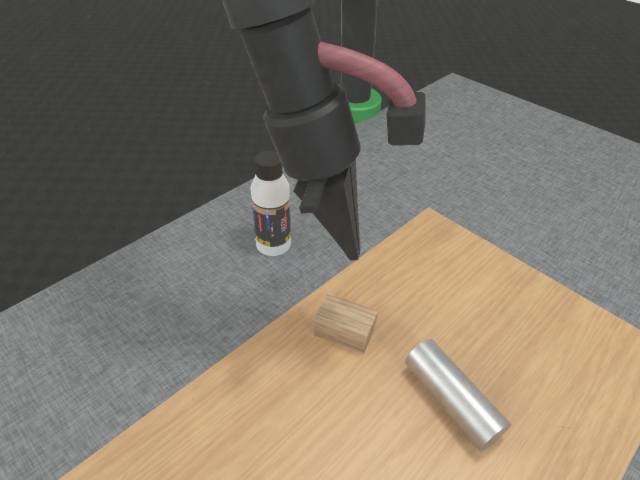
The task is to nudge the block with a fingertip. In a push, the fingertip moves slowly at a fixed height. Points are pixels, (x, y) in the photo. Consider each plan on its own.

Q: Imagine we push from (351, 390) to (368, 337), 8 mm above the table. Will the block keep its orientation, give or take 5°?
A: No

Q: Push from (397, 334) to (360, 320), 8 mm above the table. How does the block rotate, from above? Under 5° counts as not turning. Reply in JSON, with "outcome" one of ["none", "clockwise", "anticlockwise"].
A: {"outcome": "anticlockwise"}

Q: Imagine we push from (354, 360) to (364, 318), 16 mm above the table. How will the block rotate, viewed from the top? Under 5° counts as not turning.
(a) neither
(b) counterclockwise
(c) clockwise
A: b

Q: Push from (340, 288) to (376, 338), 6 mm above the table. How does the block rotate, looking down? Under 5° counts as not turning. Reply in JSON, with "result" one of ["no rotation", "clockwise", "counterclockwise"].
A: {"result": "clockwise"}

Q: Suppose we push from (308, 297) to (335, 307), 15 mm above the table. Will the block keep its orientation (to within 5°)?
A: No

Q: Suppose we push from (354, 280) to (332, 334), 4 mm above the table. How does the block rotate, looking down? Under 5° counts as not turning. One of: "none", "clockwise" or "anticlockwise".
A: anticlockwise
